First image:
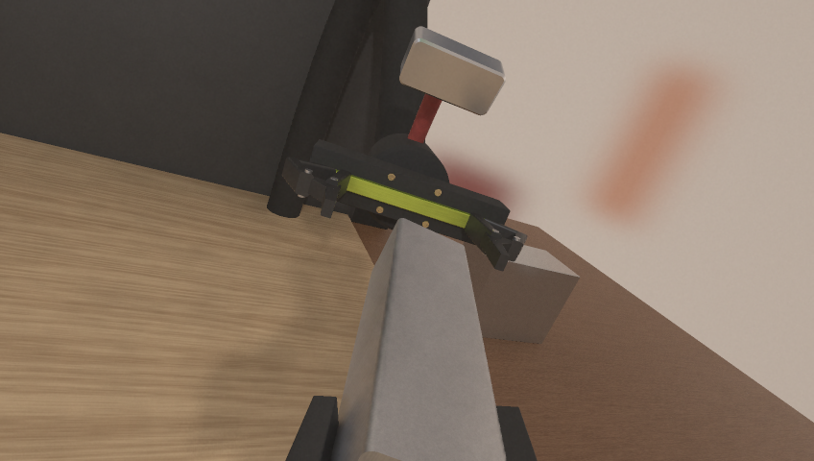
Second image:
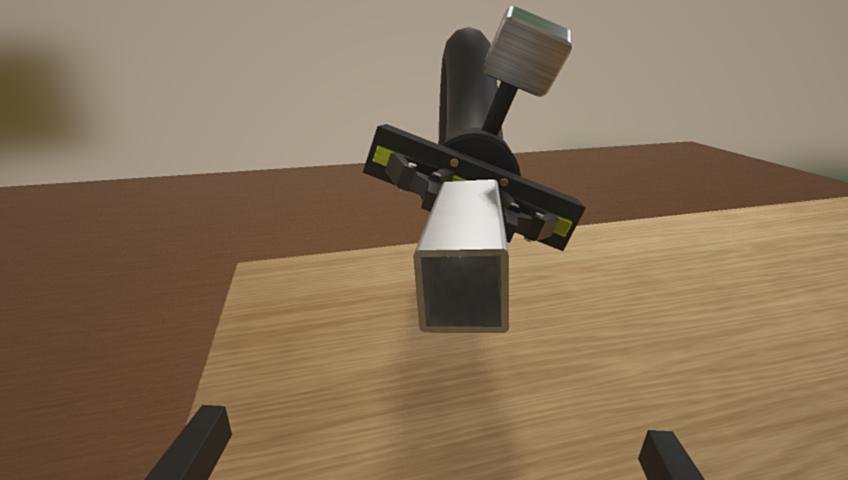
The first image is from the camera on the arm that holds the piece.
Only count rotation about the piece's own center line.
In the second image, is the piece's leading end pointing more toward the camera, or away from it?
Toward
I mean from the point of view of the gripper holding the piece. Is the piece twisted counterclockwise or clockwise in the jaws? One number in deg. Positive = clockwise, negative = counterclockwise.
24
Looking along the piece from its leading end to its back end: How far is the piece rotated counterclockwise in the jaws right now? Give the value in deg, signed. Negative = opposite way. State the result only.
24
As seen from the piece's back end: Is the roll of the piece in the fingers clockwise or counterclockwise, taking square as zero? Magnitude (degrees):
24° clockwise
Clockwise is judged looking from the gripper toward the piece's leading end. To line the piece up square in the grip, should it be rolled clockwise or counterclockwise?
Counterclockwise
